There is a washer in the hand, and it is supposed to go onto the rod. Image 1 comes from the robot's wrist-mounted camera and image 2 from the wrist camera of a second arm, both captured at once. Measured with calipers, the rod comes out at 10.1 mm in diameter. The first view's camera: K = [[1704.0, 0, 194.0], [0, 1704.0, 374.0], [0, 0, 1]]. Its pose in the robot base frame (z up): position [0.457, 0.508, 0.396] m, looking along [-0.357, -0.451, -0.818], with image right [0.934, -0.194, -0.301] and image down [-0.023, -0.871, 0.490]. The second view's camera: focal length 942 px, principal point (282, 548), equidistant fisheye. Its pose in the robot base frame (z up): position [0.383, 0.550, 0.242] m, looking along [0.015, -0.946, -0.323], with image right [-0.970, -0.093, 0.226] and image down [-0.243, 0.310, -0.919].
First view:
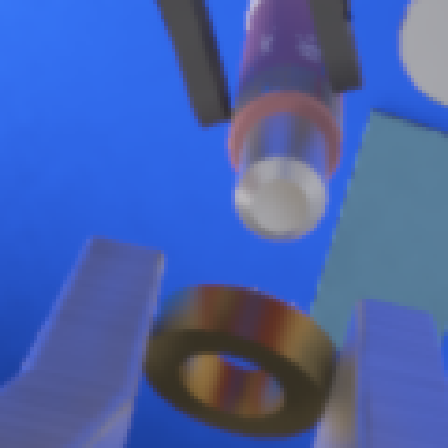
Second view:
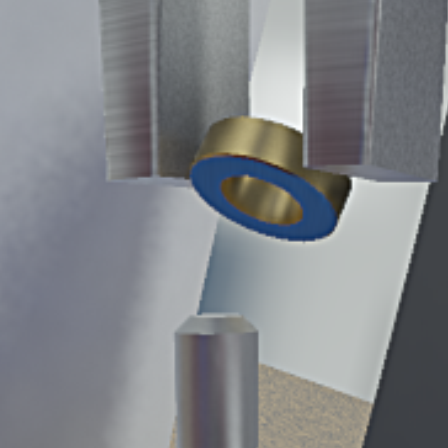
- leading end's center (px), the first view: (247, 339)
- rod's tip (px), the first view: (279, 206)
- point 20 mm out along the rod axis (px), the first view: (272, 285)
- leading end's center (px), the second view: (261, 201)
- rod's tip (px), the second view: (216, 315)
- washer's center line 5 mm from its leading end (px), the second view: (275, 169)
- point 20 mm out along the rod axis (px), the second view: (215, 149)
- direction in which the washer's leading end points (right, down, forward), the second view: [-0.35, 0.93, -0.12]
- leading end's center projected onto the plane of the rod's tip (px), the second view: (261, 311)
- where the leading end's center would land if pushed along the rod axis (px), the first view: (253, 281)
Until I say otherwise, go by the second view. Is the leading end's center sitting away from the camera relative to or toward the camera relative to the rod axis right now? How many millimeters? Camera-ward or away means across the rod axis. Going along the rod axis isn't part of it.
away, 7.9 mm
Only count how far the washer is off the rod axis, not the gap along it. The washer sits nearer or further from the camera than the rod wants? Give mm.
Further, 7.9 mm.
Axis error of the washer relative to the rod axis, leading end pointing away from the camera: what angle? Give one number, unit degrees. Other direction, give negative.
-24
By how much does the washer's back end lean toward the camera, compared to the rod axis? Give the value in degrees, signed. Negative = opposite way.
-24
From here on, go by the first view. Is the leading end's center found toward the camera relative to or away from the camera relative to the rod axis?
away
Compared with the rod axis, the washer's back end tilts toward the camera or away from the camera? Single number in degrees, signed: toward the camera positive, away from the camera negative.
-30
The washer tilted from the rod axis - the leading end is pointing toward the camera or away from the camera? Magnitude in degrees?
toward, 30 degrees
